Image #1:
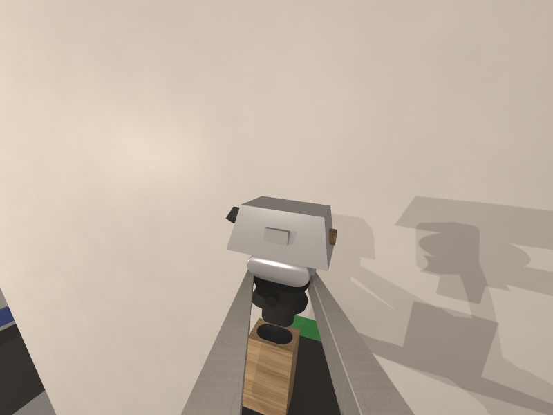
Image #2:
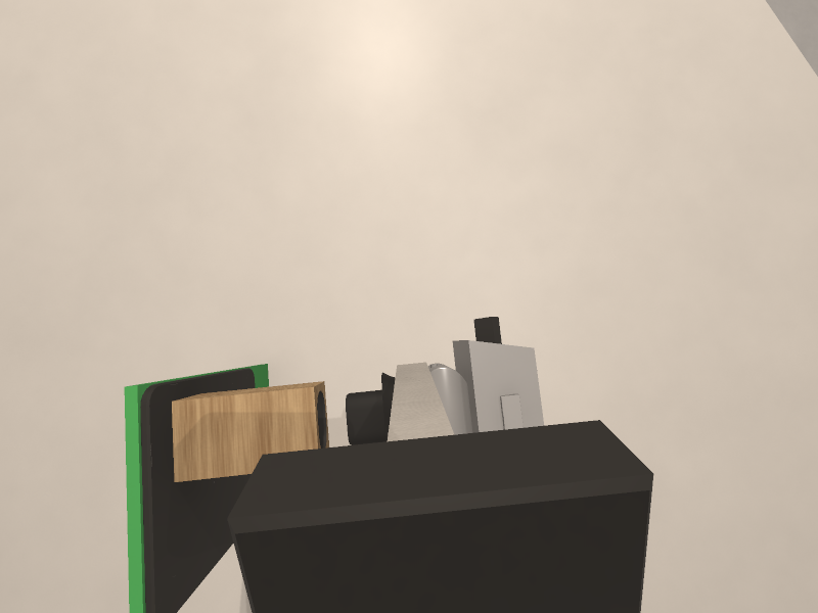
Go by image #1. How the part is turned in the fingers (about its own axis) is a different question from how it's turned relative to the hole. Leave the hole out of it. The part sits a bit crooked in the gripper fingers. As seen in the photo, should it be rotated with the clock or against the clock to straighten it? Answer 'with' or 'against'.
against

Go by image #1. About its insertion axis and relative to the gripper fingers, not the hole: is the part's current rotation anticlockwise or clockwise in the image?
clockwise

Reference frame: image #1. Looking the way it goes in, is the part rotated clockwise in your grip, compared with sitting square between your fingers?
Yes

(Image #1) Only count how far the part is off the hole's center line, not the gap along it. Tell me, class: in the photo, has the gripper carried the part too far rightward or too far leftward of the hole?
It has carried it too far rightward.
